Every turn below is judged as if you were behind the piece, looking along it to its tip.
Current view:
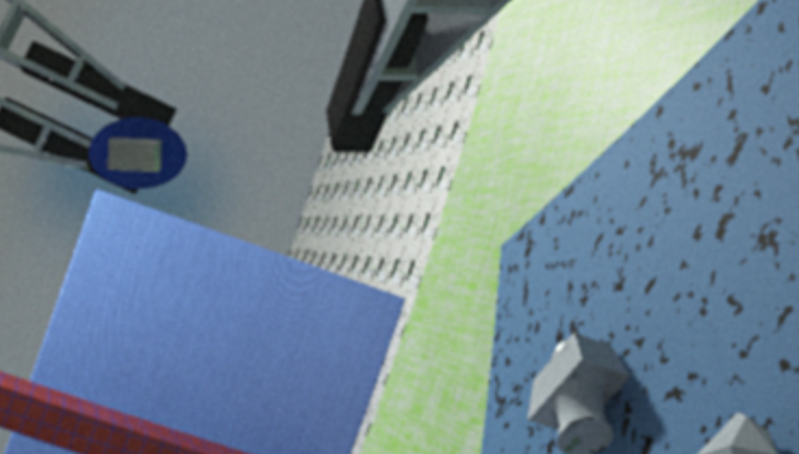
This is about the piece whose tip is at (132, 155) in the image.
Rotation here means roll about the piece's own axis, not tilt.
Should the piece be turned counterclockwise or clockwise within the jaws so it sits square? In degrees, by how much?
22.9 deg counterclockwise
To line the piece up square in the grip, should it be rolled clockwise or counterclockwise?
counterclockwise
